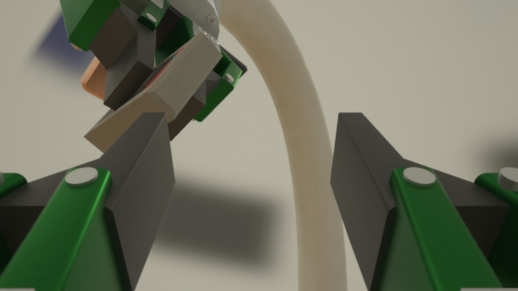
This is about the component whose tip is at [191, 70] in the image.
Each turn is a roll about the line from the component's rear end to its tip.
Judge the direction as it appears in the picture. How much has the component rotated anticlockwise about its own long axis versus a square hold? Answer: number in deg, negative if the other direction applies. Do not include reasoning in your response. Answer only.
-15
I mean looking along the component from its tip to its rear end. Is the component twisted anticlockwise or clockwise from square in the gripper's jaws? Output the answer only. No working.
Clockwise
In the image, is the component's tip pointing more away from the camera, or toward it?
Toward
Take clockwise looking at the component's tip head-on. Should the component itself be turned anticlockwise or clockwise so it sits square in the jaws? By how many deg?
Anticlockwise, 15°
